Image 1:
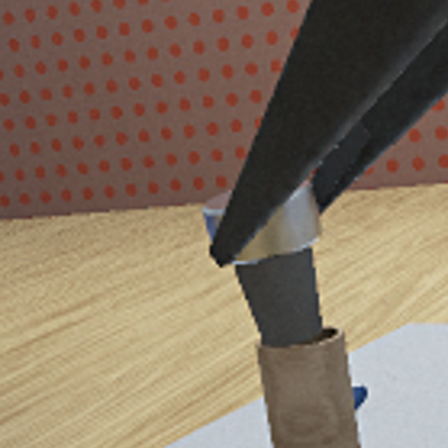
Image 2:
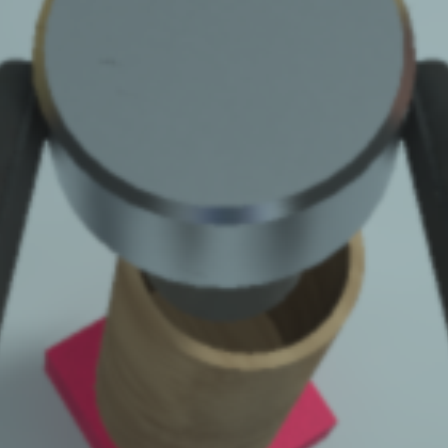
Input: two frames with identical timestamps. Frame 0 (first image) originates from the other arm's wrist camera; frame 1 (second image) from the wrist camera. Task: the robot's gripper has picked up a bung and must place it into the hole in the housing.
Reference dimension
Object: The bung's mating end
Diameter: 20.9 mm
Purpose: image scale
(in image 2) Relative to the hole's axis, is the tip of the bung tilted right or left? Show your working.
Tip at [224, 240]
30 mm back along its center line: [224, 99]
If it were straight, that would be at [270, 105]
The difference has a component of 45.9 px left
At about 12.31 px/mm, that's 45.9 / 12.31 = 3.7 mm
Its upper end leans asin(3.7 / 30) = 7° that way, so its tip points right
So: Right
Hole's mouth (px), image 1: [299, 337]
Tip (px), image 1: [293, 334]
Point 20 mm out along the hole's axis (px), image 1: [288, 264]
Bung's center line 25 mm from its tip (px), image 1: [270, 247]
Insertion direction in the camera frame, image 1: [0.12, 0.96, 0.27]
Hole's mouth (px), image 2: [244, 249]
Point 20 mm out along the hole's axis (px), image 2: [275, 166]
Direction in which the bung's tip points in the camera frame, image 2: [0.00, 0.50, 0.87]
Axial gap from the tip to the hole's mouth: 1.2 mm
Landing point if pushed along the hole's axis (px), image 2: [222, 245]
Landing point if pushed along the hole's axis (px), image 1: [293, 339]
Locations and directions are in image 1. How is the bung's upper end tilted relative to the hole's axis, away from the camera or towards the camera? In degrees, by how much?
Towards, 5°
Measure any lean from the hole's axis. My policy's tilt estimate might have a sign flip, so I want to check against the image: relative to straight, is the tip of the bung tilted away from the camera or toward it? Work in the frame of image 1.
The tip is tilted away from the camera.
